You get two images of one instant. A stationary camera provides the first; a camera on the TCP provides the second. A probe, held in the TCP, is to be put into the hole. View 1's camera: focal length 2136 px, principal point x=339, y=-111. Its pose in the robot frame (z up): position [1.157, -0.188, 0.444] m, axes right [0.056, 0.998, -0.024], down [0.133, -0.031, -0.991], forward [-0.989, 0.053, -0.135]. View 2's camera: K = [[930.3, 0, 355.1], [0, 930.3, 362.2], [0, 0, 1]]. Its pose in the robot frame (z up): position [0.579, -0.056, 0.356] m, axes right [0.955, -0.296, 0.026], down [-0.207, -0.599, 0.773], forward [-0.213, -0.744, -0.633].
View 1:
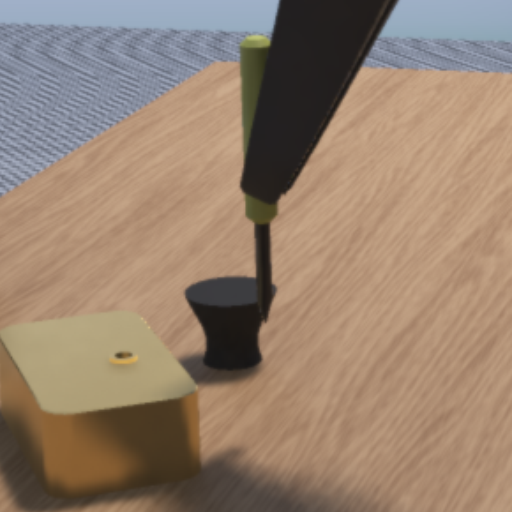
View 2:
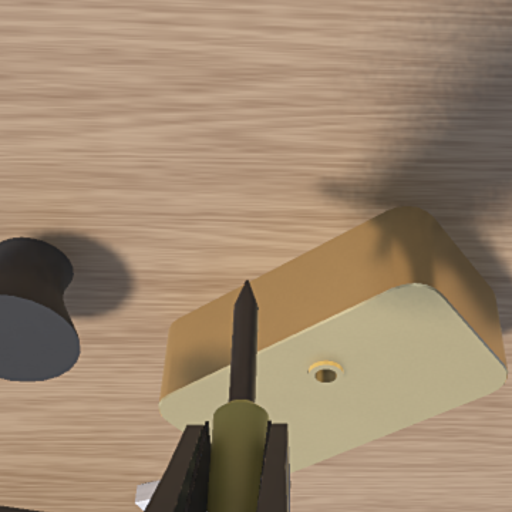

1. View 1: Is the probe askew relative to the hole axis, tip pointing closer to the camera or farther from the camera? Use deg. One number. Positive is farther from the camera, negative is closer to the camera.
+1

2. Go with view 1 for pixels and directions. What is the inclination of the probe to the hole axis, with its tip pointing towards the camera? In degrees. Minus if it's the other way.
-1

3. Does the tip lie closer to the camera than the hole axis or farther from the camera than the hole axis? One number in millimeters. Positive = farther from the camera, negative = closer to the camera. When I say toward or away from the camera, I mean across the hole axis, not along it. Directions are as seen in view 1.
+1

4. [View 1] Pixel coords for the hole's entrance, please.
x=123, y=355

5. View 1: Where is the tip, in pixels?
x=265, y=322

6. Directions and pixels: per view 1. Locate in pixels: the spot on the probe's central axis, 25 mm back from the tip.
x=262, y=244

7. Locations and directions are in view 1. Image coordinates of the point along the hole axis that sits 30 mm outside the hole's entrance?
x=119, y=260

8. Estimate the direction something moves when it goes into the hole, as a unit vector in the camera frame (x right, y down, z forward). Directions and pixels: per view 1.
[0.02, 0.99, 0.13]

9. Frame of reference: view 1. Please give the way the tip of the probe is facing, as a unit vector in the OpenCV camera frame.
[0.03, 0.99, 0.15]

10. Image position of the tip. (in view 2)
x=247, y=280

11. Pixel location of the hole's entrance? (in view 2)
x=325, y=375

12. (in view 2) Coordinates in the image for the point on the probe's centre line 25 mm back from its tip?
x=243, y=377

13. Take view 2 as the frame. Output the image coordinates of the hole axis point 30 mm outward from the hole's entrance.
x=326, y=481

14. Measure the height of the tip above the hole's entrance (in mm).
8

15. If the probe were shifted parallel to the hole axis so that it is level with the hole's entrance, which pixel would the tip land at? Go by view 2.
x=249, y=254

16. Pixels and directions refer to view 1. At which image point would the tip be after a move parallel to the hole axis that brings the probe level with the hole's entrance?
x=266, y=346
